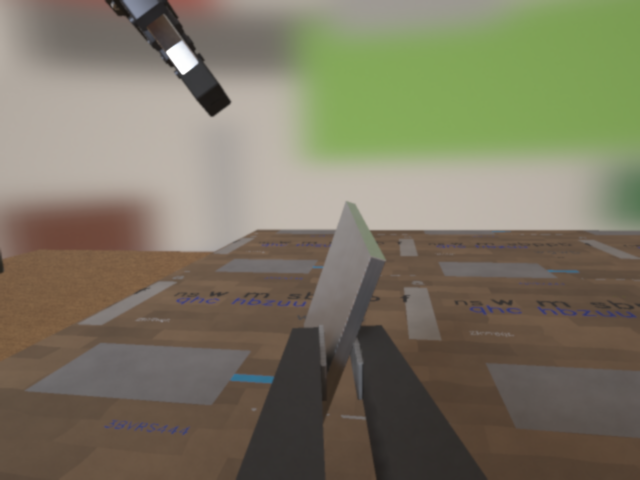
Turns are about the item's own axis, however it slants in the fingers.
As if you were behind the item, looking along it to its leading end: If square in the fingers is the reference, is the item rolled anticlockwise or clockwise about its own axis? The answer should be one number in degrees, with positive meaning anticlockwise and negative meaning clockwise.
-19
